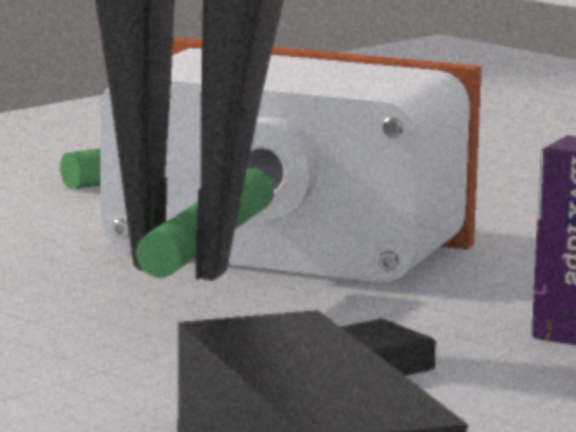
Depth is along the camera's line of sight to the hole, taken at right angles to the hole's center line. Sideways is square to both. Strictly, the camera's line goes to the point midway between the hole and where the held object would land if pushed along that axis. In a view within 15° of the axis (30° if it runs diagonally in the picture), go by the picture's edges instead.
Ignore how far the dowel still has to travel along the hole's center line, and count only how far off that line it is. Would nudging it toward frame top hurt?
No
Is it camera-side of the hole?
No.
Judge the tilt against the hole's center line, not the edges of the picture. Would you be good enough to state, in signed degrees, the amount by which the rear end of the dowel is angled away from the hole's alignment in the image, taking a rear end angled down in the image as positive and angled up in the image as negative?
+2°
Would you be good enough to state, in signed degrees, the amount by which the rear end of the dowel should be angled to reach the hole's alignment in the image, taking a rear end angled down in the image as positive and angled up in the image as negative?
-2°
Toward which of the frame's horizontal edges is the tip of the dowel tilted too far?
Toward the top edge
